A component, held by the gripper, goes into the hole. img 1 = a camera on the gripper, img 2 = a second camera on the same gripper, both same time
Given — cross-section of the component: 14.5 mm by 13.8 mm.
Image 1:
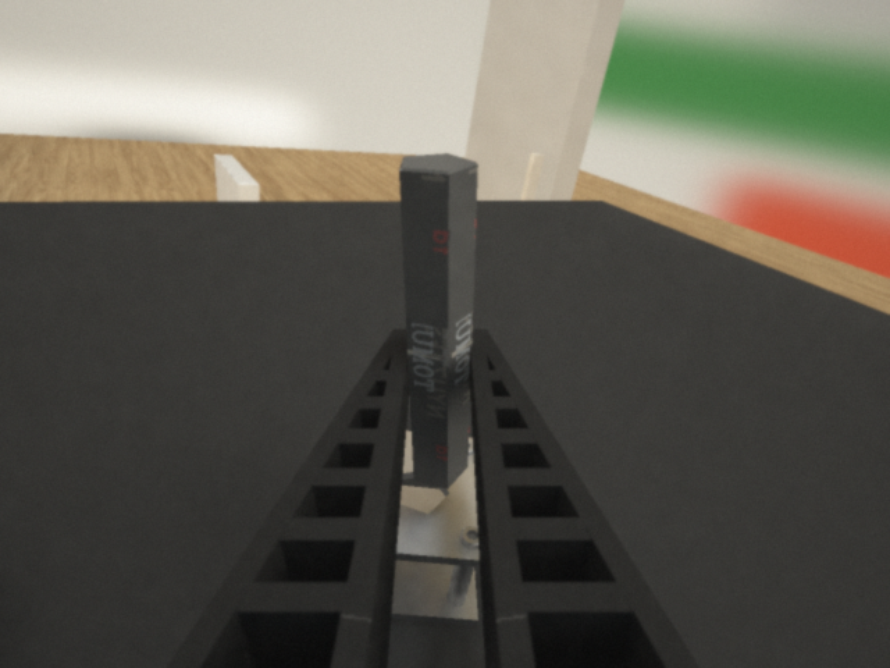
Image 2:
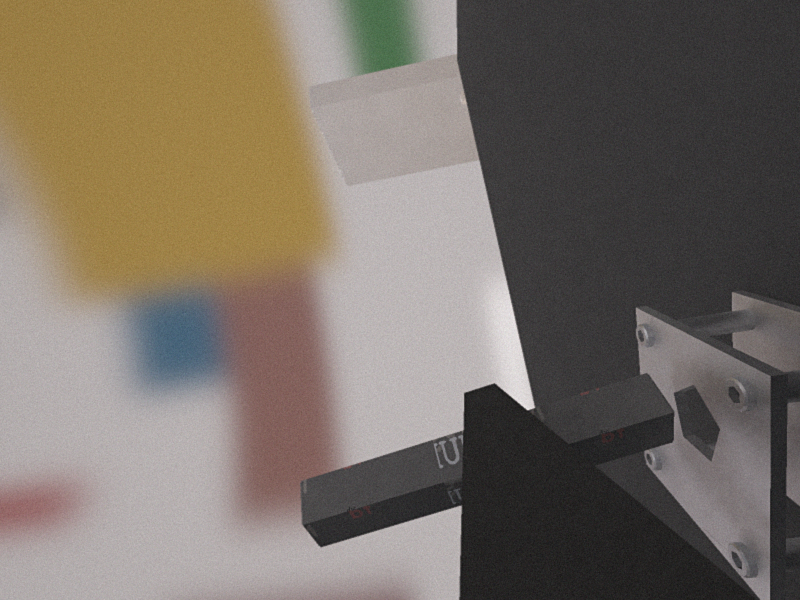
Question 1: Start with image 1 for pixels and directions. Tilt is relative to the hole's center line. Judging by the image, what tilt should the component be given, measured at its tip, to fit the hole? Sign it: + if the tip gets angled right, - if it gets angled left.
-8°
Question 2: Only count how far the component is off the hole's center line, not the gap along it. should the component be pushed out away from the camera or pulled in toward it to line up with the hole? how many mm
pulled in toward the camera, 1.7 mm
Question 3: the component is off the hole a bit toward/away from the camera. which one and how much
away, 1.7 mm
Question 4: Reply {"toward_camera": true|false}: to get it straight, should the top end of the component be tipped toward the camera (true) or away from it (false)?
{"toward_camera": false}
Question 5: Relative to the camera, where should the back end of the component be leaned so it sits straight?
Away from the camera
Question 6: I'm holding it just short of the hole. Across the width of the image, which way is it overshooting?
To the right.
